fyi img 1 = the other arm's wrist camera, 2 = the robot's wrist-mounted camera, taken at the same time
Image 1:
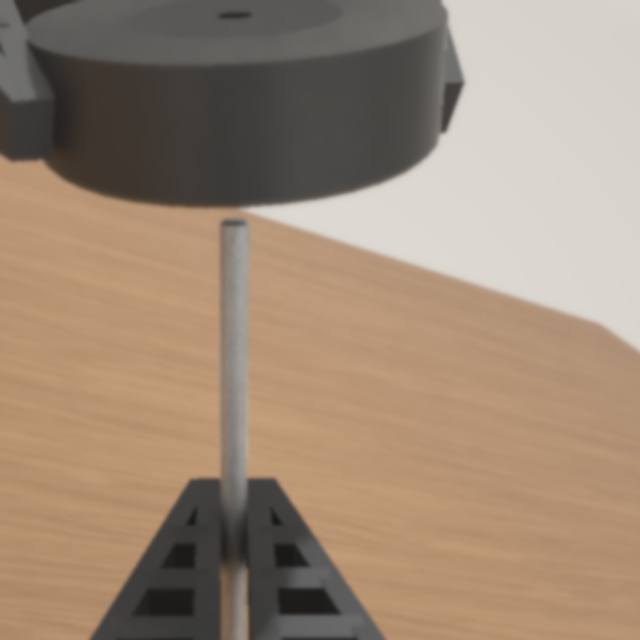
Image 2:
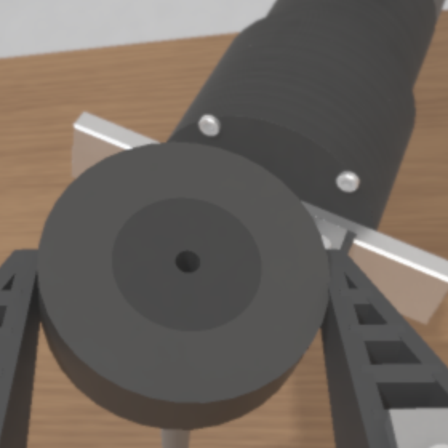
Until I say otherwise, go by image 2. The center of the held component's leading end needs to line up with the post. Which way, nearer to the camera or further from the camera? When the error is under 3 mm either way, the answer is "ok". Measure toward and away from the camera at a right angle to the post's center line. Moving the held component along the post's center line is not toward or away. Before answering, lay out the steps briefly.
Image 2: leading end at [177, 299], post at [176, 325]
Image 1: leading end at [239, 142], post at [234, 219]
Let g be the gap along the axis, d the offset away from image 2's camera, and s the offset to the right in image 2
s ≈ 0.2 mm
In image 2 it looks 4.0 mm out along the axis: 0.28 g + 0.96 d = 4.0
In image 1 it looks 8.1 mm out along the axis: 0.98 g - 0.17 d - 0.08 s = 8.1
Solving: g = 8.6 mm, d = 1.7 mm
Answer: ok
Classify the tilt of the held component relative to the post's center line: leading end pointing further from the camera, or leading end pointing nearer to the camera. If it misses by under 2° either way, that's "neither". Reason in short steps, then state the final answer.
Leading end at [177, 299]
10 mm back along its center line: [185, 270]
If it were straight, that would be at [177, 278]
The difference has a component of 8.4 px further from the camera
At about 6.47 px/mm, that's 8.4 / 6.47 = 1.3 mm
Its rear end leans asin(1.3 / 10) = 7° that way, so its leading end points nearer to the camera
Answer: nearer
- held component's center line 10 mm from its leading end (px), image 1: [235, 43]
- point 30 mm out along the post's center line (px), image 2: [176, 260]
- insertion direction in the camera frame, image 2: [-0.07, 0.38, 0.92]
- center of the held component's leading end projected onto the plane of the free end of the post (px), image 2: [177, 316]
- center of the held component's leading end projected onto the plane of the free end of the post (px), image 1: [239, 222]
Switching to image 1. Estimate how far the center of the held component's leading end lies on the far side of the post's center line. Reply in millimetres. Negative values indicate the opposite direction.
-1.5
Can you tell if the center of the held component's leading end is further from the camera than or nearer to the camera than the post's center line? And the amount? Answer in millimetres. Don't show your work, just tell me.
1.5 mm nearer
